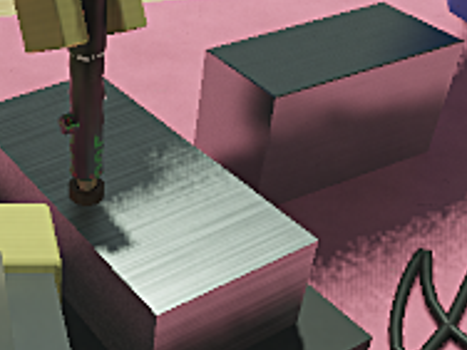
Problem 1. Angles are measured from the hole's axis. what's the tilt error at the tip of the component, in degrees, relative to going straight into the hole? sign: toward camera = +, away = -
+4°
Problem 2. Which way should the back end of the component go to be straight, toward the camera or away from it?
Toward the camera, by 4°.
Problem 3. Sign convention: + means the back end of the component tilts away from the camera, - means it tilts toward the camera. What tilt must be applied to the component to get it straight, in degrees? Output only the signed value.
-4
